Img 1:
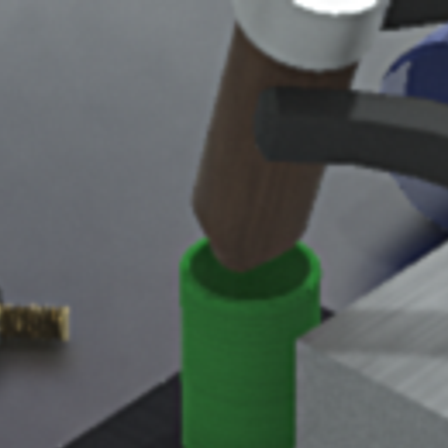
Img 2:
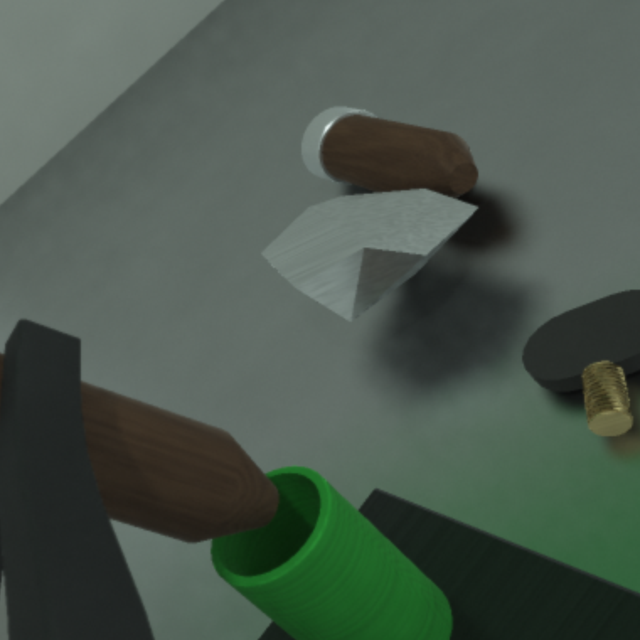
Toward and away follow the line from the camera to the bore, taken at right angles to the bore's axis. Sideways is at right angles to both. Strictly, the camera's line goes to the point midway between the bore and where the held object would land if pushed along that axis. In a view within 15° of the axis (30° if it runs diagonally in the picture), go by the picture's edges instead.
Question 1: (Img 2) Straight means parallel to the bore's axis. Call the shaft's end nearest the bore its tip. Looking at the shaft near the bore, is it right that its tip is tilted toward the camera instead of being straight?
Yes
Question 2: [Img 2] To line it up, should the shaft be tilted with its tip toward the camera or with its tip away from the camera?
Tilt it 4° with its tip away from the camera.
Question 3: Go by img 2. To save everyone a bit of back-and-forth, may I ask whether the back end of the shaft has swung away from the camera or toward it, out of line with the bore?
Away
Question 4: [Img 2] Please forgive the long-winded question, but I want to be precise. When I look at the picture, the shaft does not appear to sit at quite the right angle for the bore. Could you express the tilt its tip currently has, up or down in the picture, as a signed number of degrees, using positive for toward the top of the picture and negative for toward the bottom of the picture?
+21°
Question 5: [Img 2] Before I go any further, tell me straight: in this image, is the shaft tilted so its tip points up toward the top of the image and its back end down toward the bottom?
Yes
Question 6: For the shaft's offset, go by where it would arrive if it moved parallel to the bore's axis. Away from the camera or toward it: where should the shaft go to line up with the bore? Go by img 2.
Toward it
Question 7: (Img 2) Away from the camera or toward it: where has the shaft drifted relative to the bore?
Away from it
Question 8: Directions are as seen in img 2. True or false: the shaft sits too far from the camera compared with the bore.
True
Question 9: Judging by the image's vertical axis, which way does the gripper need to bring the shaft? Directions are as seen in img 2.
Down
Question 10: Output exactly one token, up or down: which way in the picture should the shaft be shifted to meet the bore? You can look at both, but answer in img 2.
down
